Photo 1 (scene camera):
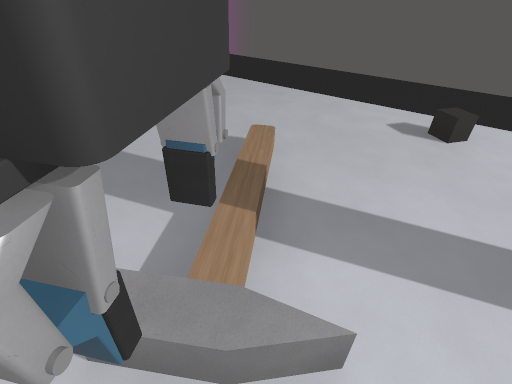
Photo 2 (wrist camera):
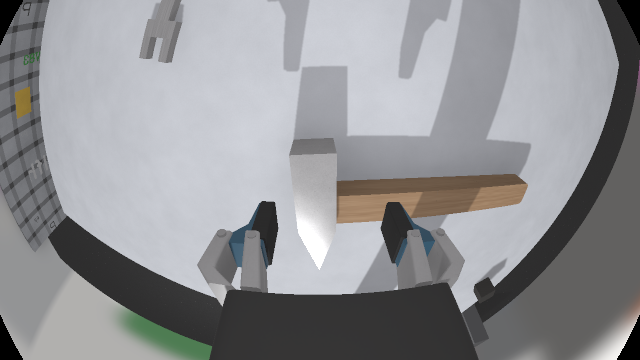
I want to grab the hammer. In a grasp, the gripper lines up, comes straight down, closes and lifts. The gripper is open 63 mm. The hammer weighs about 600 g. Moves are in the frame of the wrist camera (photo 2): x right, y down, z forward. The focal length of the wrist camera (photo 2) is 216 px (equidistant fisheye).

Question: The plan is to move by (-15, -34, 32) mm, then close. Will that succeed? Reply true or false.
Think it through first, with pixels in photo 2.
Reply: Open fingertips: (266, 161) and (351, 162)
Their height above the table: 3 mm
Way in: clear.
The fingers overlap it by 25 mm from their tips.
Width at the pads: 29 mm
Once gripped, the pads press on it head-on.
Weight: about 600 g
Center of mass: (333, 201), 31 mm horizontally from the middle of where it's gripped
The pads can hold that.
Answer: true
